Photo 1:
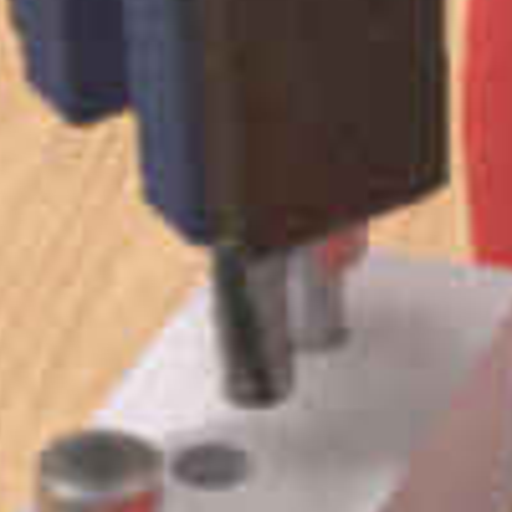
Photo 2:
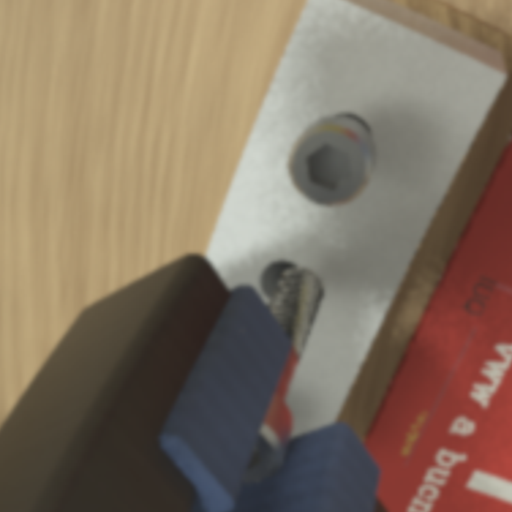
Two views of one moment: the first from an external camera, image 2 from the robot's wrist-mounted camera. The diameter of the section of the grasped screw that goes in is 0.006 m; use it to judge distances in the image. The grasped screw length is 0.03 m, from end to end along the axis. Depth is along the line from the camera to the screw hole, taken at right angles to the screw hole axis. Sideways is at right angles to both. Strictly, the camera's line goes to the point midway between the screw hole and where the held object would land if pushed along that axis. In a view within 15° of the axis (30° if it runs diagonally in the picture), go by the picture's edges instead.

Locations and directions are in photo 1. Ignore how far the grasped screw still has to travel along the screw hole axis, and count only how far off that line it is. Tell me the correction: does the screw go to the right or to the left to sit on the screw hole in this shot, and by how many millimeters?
To the left, 3.6 millimeters

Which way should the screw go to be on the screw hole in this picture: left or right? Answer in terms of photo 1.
left

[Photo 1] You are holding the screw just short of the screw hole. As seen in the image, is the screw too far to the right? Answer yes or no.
Yes

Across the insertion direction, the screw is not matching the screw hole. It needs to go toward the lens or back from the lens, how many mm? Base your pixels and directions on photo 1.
Toward the lens, 2.2 mm.

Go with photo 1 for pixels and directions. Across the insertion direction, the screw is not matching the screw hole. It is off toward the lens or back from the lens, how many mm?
Back from the lens, 2.2 mm.

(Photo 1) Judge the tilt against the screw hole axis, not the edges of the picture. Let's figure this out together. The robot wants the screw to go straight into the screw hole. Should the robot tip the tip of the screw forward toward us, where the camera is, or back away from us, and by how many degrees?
Forward toward us, 7 degrees.

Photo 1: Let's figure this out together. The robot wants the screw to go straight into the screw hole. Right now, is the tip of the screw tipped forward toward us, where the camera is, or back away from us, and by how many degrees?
Back away from us, 7 degrees.

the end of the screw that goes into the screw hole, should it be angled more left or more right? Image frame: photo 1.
left

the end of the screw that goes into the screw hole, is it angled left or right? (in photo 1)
right
